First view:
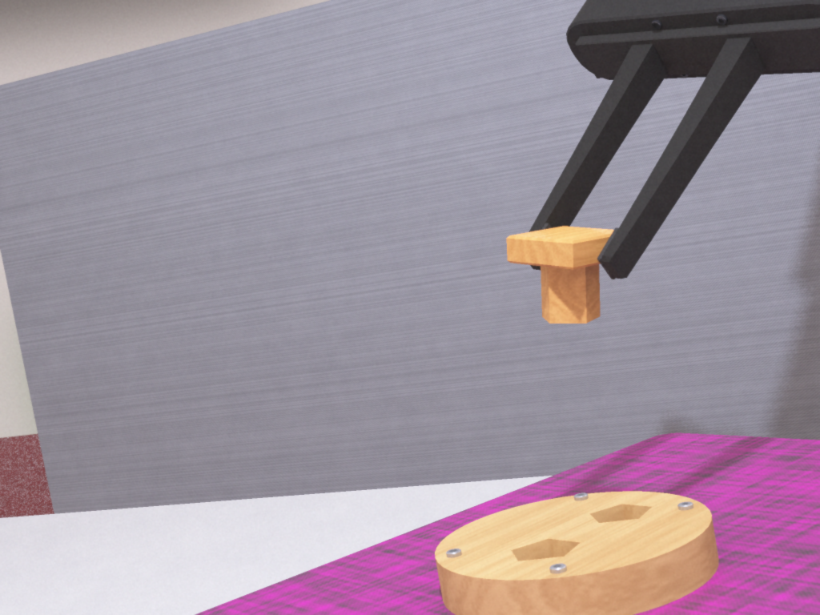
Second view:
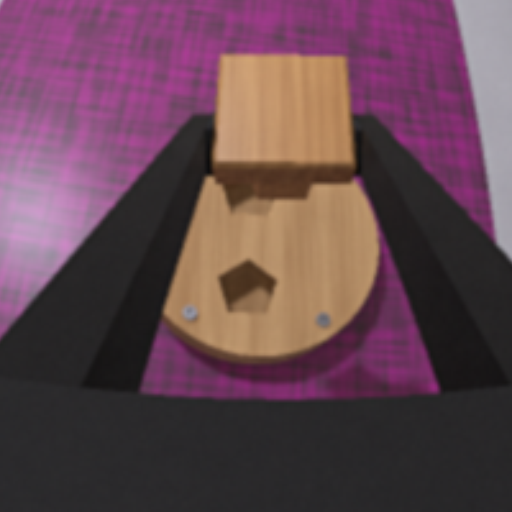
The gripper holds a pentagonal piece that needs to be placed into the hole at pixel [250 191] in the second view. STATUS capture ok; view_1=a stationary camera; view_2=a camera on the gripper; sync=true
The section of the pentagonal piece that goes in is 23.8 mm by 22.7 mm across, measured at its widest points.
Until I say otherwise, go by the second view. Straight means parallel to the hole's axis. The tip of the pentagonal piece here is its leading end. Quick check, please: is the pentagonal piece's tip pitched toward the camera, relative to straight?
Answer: No
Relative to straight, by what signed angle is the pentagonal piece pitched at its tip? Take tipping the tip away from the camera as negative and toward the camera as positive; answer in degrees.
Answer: -3.7°
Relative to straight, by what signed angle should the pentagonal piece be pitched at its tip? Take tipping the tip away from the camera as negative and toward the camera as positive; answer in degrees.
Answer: +3.7°
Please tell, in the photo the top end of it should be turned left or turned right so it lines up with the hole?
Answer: right
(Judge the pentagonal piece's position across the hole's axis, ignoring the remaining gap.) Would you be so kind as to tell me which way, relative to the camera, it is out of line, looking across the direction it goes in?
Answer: Toward the camera
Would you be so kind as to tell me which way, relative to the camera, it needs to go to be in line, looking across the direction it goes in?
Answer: Away from the camera
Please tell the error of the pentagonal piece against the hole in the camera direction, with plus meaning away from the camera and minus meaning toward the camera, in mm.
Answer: -36.2 mm
